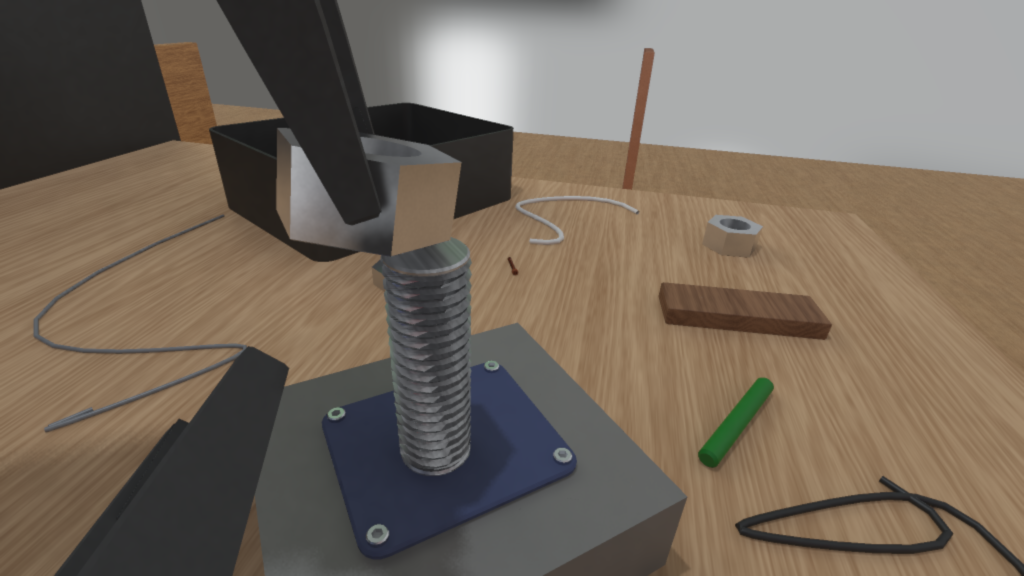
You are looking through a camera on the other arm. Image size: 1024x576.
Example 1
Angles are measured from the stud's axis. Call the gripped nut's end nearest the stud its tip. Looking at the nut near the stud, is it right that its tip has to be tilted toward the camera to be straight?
No
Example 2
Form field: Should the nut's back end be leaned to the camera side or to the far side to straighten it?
The back end should be leaned 6° to the camera side.
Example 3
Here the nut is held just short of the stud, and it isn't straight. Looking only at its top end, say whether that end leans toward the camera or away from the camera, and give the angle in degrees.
Away from the camera, 6°
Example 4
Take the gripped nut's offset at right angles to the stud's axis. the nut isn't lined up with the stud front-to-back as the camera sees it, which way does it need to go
forward, toward the camera
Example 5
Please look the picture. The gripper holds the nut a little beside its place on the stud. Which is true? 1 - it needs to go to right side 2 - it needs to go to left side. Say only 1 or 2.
1
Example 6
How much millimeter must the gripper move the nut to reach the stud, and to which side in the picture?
15.1 mm to the right
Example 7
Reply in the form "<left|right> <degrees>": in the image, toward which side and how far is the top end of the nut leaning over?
right 10
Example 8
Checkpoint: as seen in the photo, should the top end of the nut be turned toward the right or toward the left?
left
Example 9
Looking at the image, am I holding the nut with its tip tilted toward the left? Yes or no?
Yes
